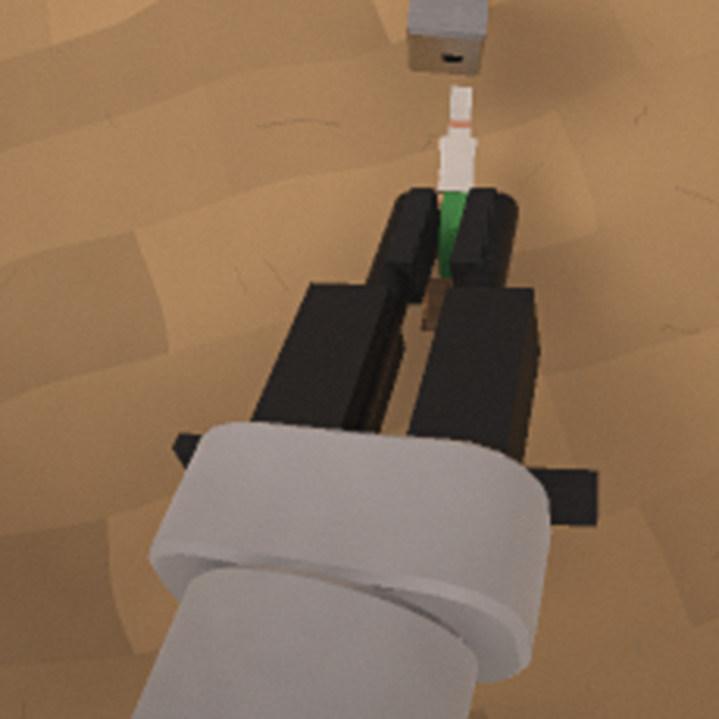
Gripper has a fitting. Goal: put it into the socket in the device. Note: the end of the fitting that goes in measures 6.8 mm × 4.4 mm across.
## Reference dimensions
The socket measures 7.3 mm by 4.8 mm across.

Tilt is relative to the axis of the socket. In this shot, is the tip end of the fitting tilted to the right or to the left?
It's tilted to the left.
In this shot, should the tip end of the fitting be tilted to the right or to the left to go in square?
It should be tilted to the right.
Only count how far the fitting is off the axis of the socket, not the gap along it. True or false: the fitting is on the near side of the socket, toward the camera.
False
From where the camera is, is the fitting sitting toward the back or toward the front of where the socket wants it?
back
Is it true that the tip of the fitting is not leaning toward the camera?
No
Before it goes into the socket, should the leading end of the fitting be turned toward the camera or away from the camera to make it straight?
away
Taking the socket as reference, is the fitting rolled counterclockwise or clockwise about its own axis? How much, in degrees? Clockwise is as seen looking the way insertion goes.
Hard to tell from this view: somewhere between 25 degrees clockwise and 44 degrees counterclockwise. I'd look again from closer, or from another side.
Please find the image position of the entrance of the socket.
(452, 58)
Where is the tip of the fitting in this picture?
(460, 88)
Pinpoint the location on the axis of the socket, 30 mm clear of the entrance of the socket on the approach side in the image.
(444, 147)
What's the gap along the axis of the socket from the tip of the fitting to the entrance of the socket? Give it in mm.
4.9 mm
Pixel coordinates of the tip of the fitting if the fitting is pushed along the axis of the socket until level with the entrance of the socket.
(461, 75)
